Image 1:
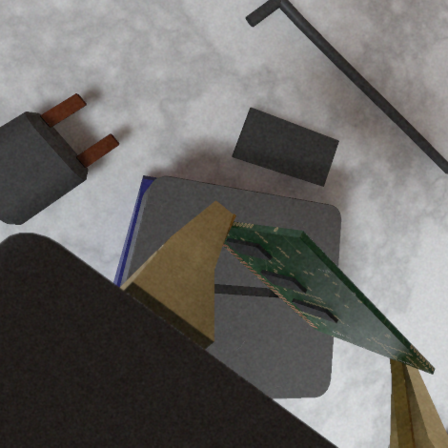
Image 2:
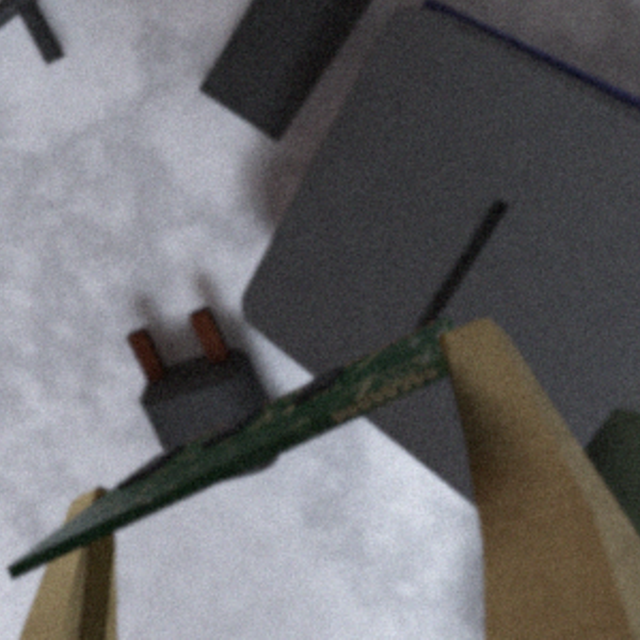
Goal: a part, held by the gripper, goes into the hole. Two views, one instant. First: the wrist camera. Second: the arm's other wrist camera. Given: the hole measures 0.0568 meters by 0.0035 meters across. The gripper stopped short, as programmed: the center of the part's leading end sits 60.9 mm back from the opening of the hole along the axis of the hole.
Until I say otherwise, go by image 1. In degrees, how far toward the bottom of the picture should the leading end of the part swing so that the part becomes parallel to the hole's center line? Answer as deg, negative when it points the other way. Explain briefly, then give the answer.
Leading end at (262, 277)
30 mm back along its center line: (330, 297)
If it were straight, that would be at (305, 279)
The difference has a component of 18.8 px toward the bottom of the picture
At about 4.53 px/mm, that's 18.8 / 4.53 = 4.2 mm
Its rear end leans asin(4.2 / 30) = 8° that way, so its leading end points toward the top of the picture
So: 8
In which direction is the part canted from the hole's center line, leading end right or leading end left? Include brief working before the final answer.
Leading end at (262, 277)
30 mm back along its center line: (330, 297)
If it were straight, that would be at (305, 279)
The difference has a component of 28.1 px right
At about 3.73 px/mm, that's 28.1 / 3.73 = 7.5 mm
Its rear end leans asin(7.5 / 30) = 14° that way, so its leading end points left
So: left
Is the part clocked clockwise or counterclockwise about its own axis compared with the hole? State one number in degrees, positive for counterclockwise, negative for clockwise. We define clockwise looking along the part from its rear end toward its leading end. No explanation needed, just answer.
-29
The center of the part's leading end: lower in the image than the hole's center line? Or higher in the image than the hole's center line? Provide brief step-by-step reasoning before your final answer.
Leading end at (262, 277), hole at (216, 288)
Gap along the axis ≈ 60.9 mm
Pushed straight in, it lands at (211, 275)
Its miss has a component of 12.9 px toward the top of the picture
Scale that way ≈ 2.65 px/mm
Offset = 12.9 / 2.65 = 4.9 mm
So: higher
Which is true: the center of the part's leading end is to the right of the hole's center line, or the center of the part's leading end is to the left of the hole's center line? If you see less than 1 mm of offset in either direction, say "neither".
left
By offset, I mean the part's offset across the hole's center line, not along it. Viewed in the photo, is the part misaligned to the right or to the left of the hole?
Left
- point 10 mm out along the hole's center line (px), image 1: (222, 289)
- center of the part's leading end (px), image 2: (296, 393)
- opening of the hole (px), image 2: (436, 305)
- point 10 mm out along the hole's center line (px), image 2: (423, 317)
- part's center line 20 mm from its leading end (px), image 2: (266, 423)
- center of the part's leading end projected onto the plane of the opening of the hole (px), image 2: (412, 303)
